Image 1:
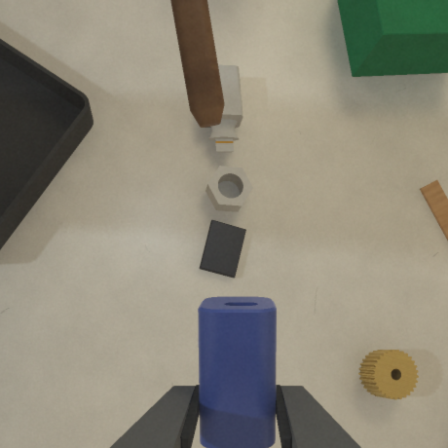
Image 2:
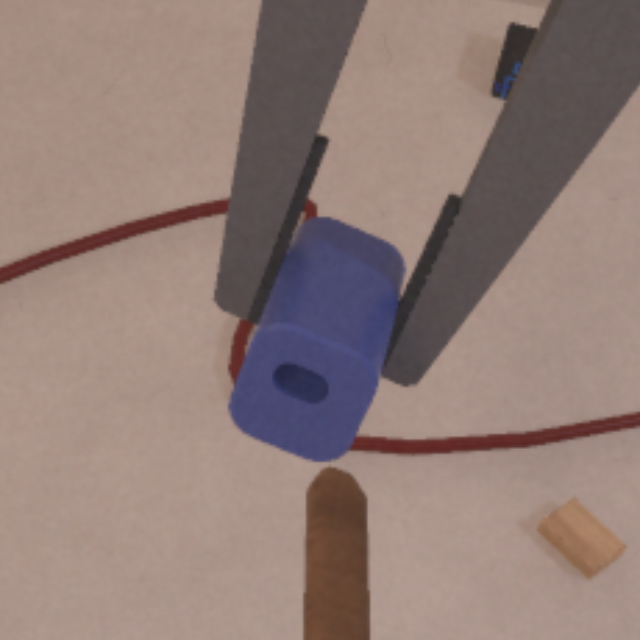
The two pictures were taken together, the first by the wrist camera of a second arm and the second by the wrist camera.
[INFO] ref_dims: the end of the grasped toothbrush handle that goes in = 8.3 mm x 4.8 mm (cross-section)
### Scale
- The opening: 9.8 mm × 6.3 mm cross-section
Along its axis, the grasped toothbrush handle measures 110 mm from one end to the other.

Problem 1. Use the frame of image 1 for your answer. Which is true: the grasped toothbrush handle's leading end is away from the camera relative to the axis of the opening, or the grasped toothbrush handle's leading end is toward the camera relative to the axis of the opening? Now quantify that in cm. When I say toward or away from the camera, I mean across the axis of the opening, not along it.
1.9 cm toward
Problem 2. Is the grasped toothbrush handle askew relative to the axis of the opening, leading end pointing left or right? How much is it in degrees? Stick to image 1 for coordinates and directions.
10° right
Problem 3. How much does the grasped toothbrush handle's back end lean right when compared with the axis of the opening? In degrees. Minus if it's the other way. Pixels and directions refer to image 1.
-10
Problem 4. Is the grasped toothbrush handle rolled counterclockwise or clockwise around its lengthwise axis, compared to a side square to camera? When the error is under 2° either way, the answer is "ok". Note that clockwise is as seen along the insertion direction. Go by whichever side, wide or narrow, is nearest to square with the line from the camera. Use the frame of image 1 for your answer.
clockwise
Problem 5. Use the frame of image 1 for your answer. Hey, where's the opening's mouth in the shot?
x=241, y=303
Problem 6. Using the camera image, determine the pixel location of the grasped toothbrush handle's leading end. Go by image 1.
x=210, y=125
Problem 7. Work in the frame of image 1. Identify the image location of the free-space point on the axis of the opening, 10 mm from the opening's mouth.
x=241, y=269
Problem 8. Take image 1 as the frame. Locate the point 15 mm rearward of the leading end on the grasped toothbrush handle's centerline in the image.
x=198, y=58
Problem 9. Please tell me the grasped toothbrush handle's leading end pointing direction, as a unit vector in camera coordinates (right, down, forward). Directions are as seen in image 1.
[0.17, 0.98, 0.14]
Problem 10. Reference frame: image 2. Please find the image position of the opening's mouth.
x=300, y=383
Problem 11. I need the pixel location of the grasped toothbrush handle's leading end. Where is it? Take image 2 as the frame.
x=337, y=477
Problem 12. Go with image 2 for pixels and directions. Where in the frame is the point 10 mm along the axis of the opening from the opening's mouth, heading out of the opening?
x=289, y=416
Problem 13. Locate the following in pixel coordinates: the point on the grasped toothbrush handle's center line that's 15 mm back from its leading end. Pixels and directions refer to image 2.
x=337, y=553
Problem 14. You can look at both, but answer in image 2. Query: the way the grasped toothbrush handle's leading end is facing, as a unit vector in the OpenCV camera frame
[-0.03, -0.71, 0.70]
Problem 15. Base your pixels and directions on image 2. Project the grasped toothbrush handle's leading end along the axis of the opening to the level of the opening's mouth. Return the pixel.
x=381, y=308
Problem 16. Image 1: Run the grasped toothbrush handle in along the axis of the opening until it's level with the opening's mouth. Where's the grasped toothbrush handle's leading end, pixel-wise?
x=212, y=316
